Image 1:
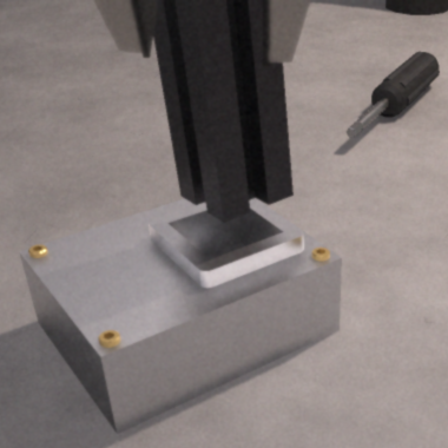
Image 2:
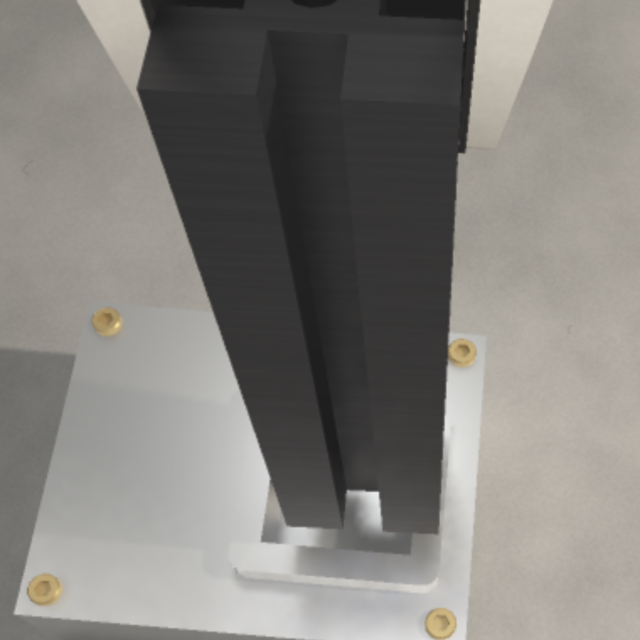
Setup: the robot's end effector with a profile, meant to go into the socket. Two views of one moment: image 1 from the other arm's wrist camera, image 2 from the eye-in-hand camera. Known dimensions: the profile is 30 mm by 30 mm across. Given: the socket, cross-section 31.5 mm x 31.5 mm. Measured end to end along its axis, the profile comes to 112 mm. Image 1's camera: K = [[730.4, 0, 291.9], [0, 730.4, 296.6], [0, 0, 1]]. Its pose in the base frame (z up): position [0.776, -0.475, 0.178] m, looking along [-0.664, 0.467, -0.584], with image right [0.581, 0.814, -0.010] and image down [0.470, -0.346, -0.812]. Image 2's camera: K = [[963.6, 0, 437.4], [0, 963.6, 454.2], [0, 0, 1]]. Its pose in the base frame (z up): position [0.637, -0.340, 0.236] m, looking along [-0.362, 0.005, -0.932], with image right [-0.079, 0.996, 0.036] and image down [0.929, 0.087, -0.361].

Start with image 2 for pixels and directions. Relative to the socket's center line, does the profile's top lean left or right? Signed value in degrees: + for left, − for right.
0.5
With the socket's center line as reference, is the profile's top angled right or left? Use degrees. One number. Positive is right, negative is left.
-0.5
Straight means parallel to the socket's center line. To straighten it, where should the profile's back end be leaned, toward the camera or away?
It should be leaned toward the camera.
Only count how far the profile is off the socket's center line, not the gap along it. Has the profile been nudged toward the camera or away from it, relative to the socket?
Toward it
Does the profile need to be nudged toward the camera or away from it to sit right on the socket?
Away from it
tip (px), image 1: [236, 195]
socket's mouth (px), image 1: [225, 227]
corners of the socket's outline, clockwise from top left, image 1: [167, 223], [238, 199], [283, 232], [210, 259]
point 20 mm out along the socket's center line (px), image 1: [221, 179]
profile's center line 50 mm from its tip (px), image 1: [219, 57]
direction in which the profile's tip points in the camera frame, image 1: [0.07, 0.84, 0.55]
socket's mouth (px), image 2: [344, 478]
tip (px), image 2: [368, 461]
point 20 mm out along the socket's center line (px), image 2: [338, 443]
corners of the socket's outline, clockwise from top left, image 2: [281, 405], [423, 417], [410, 555], [260, 542]
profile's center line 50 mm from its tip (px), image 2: [353, 326]
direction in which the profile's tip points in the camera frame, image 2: [-0.02, 0.43, 0.90]
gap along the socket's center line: 11 mm
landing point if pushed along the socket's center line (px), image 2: [370, 480]
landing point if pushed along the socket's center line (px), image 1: [238, 223]
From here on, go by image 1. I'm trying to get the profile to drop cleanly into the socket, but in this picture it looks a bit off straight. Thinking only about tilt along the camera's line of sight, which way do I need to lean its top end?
Toward the camera
